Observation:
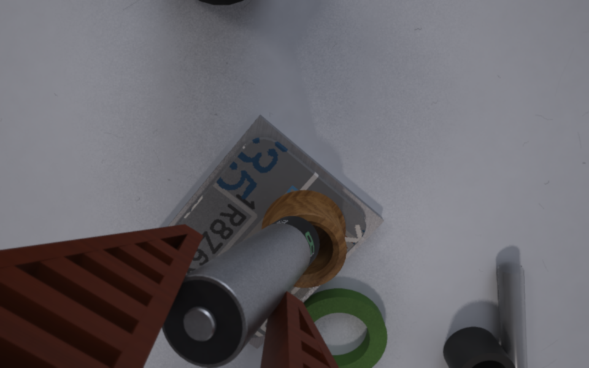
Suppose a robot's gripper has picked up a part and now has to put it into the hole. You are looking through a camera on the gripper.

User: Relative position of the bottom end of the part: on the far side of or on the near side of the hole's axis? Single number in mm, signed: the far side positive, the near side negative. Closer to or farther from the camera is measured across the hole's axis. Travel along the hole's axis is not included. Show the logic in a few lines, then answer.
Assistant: Tip at (293, 242), hole at (305, 252)
Gap along the axis ≈ 5.1 mm
Pushed straight in, it lands at (293, 235)
Its miss has a component of 17.0 px to the near side
Scale that way ≈ 2.57 px/mm
Offset = 17.0 / 2.57 = 6.6 mm
=> -6.6
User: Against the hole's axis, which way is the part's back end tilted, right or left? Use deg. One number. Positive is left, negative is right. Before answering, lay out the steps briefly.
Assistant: Tip at (293, 242)
50 mm back along its center line: (233, 294)
If it were straight, that would be at (295, 339)
The difference has a component of 59.0 px left
At about 4.48 px/mm, that's 59.0 / 4.48 = 13.2 mm
Its back end leans asin(13.2 / 50) = 15° that way, so its tip points right
=> 15
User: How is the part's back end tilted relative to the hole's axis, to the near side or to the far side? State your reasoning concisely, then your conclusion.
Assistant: Tip at (293, 242)
50 mm back along its center line: (233, 294)
If it were straight, that would be at (295, 339)
The difference has a component of 40.2 px to the near side
At about 3.84 px/mm, that's 40.2 / 3.84 = 10.5 mm
Its back end leans asin(10.5 / 50) = 12° that way, so its tip points to the far side
=> Near side
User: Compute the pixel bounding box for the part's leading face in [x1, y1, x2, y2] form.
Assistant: [268, 215, 319, 268]
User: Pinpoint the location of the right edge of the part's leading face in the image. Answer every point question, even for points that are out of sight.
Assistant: (319, 242)
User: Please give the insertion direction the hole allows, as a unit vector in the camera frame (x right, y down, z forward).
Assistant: [-0.01, -0.30, 0.95]
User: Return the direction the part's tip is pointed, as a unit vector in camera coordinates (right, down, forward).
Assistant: [0.26, -0.10, 0.96]
